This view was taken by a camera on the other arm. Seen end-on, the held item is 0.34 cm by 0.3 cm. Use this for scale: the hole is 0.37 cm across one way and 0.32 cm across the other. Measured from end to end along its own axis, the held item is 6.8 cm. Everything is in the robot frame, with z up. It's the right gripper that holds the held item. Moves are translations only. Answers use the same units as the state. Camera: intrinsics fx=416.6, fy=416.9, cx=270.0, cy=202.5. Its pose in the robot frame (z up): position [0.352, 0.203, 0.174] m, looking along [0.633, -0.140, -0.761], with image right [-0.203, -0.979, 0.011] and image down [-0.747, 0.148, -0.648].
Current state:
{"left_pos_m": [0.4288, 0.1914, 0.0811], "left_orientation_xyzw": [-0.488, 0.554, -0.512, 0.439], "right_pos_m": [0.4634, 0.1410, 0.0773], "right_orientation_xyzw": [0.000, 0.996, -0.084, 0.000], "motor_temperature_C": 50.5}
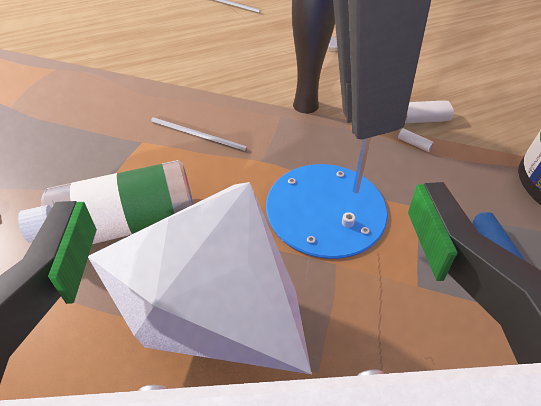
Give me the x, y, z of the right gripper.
[0.4634, 0.1410, 0.0773]
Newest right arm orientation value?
[0.000, 0.996, -0.084, 0.000]
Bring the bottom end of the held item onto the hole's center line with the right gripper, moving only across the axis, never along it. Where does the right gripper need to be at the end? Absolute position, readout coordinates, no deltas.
[0.4639, 0.1408, 0.0773]
